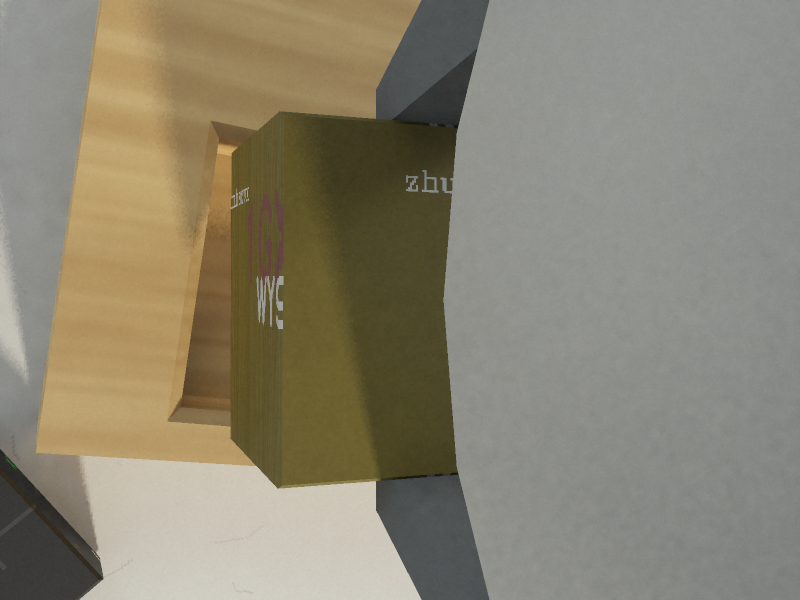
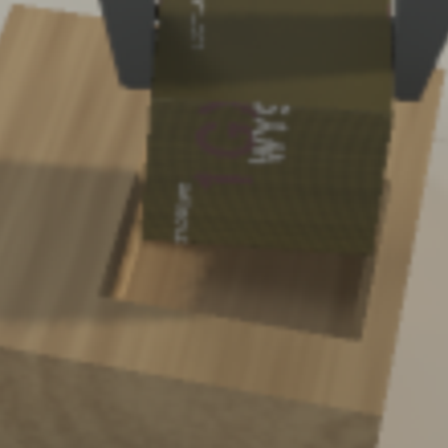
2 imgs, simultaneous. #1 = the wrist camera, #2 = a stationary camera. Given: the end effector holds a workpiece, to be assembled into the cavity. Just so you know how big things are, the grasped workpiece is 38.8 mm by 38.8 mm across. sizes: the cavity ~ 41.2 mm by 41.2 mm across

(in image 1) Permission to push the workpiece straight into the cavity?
No. Swing the workpiece's back end 2.2 degrees farther from the camera, pivoting on its leading end. Twist it 7.7 degrees clockwise, as seen from its back end. Then guide it straight in.
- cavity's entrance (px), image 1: (332, 291)
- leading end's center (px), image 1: (365, 296)
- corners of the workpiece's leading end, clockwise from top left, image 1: (230, 153), (488, 168), (485, 423), (229, 437)
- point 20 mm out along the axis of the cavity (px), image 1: (377, 295)
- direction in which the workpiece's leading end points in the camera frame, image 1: [-0.35, -0.02, 0.94]
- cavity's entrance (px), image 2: (248, 236)
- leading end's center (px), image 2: (258, 174)
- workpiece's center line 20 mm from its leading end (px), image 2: (267, 84)
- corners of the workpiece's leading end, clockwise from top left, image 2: (151, 98), (370, 111), (372, 257), (139, 241)
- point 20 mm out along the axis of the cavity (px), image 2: (259, 147)
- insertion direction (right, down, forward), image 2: [0.02, 0.75, 0.67]
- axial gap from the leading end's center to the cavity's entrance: 13.6 mm
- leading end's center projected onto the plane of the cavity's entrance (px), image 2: (250, 234)
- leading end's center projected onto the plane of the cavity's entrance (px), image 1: (336, 293)
